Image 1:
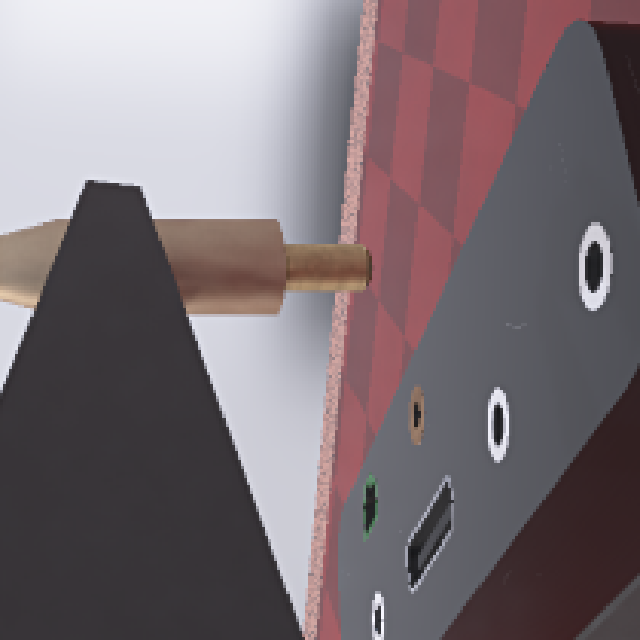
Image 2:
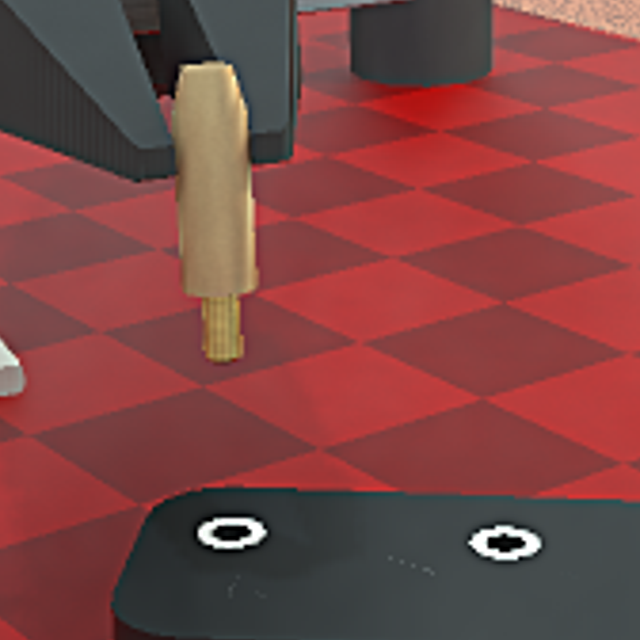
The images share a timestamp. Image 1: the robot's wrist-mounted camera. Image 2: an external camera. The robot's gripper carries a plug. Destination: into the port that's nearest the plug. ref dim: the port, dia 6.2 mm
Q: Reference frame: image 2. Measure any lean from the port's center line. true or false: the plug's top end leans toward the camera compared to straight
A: false

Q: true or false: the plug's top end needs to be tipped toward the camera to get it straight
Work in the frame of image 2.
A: true

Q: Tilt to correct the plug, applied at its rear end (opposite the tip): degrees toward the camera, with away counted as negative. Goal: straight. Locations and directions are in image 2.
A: 5.7°

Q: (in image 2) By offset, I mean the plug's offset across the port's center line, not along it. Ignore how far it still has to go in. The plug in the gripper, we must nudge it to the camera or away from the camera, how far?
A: To the camera, 2 mm.

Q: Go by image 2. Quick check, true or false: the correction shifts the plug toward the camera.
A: True

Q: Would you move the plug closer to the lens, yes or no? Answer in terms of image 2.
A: Yes
